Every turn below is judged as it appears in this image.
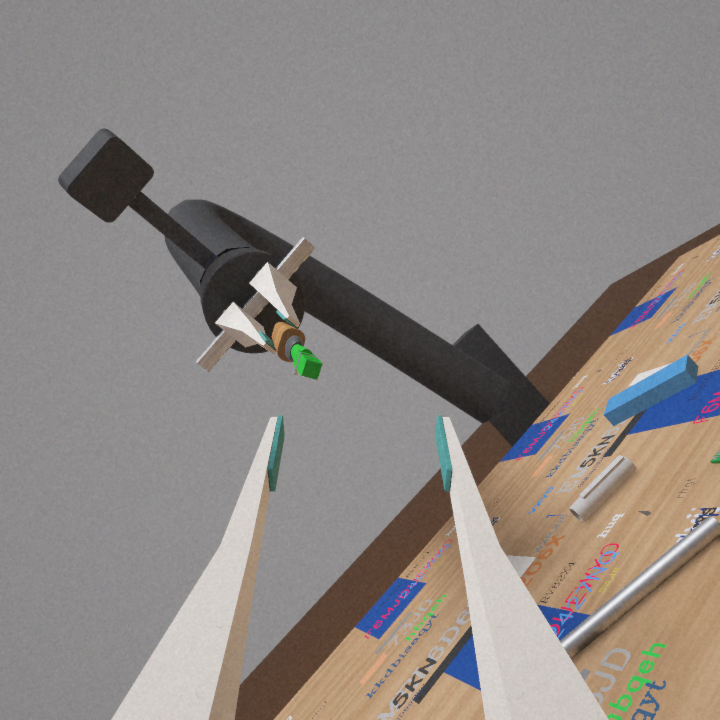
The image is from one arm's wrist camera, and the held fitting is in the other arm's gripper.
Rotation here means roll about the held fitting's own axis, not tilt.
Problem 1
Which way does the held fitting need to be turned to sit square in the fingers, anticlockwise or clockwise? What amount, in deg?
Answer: 24 degrees clockwise
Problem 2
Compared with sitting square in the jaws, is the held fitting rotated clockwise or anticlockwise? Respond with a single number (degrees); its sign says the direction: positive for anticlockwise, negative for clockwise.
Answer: 24
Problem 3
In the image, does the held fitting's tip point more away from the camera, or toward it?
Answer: Toward
